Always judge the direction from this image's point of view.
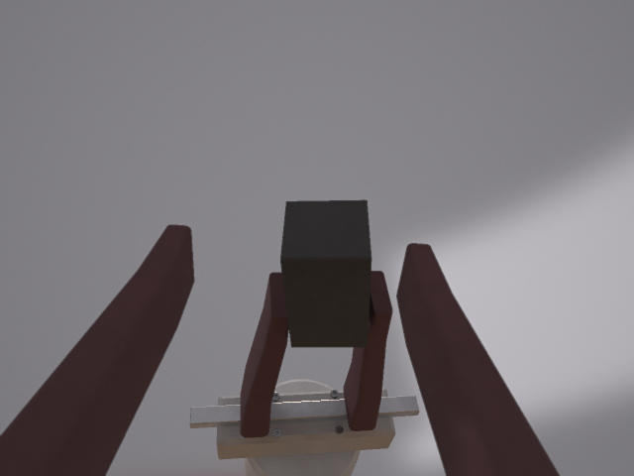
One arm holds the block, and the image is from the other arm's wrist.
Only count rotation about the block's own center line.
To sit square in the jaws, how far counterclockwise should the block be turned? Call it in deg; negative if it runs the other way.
7
